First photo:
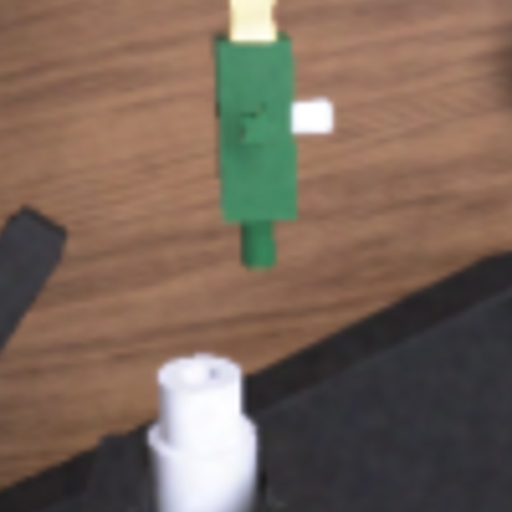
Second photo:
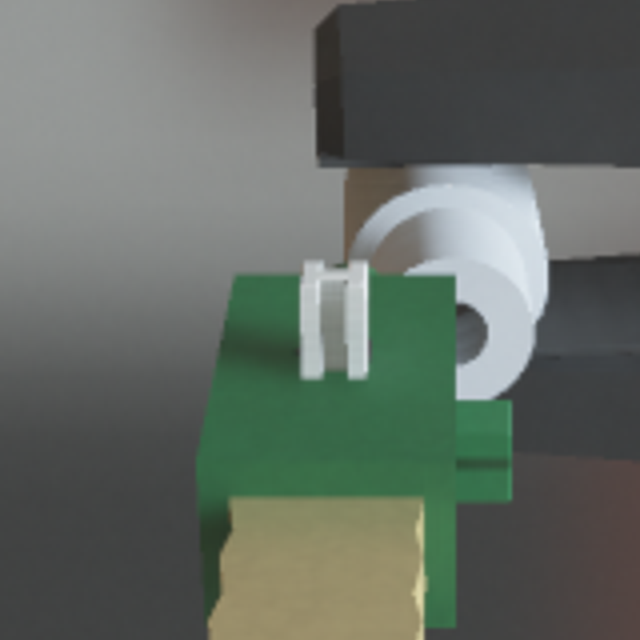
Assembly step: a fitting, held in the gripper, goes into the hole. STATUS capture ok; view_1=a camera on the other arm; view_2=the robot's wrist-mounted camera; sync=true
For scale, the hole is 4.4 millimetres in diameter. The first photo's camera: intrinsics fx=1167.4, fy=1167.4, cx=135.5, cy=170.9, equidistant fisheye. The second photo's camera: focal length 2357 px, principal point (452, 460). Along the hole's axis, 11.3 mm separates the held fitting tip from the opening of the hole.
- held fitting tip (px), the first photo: (258, 265)
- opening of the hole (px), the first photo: (199, 374)
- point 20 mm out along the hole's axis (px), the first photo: (192, 214)
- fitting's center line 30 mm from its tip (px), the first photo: (250, 14)
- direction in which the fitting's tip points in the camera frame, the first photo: [0.06, 0.97, 0.23]
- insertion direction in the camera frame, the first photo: [0.06, 0.96, 0.27]
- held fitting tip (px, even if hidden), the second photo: (352, 293)
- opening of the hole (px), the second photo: (452, 334)
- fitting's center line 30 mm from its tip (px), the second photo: (325, 575)
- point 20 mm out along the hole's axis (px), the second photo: (468, 492)
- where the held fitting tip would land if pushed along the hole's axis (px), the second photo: (351, 216)
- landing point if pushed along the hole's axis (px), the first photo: (260, 350)
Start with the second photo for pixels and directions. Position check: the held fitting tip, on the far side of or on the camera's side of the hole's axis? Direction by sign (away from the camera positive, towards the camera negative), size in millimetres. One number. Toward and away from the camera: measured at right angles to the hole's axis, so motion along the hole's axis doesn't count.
-8.0
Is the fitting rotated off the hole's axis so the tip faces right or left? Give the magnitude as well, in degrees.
right, 2 degrees
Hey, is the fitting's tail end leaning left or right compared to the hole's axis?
left
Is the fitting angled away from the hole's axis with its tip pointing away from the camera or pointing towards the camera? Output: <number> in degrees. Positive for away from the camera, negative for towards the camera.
0
